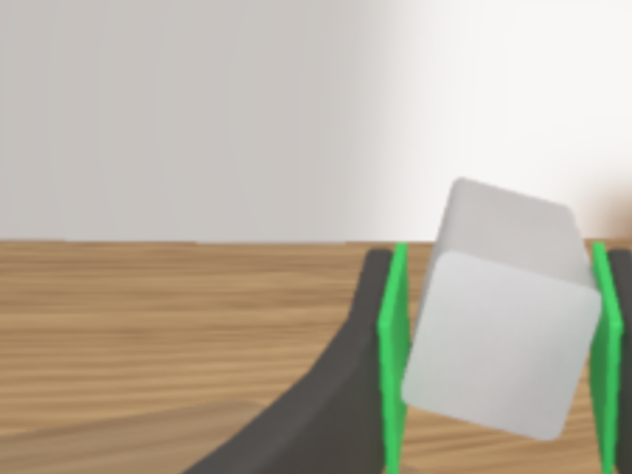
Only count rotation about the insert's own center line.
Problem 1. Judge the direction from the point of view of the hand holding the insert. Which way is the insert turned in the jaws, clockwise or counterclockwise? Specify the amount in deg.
Clockwise, 16 degrees

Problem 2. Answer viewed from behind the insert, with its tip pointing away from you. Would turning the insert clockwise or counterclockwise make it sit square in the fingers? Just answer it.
Counterclockwise

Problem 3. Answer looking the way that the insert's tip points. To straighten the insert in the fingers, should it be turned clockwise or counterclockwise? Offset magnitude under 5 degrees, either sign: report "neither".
Counterclockwise

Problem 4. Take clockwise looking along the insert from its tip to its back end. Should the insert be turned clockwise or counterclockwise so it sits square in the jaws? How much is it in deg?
Clockwise, 16 degrees

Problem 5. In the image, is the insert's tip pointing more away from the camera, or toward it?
Away
